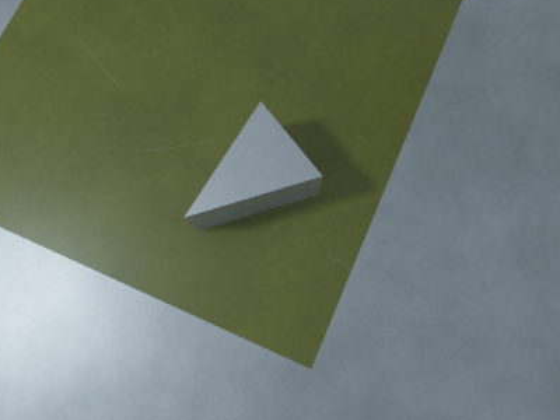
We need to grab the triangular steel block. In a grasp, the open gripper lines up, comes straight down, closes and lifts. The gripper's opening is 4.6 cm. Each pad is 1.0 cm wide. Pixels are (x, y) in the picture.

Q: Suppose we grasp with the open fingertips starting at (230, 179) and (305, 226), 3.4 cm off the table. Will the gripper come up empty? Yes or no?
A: Yes
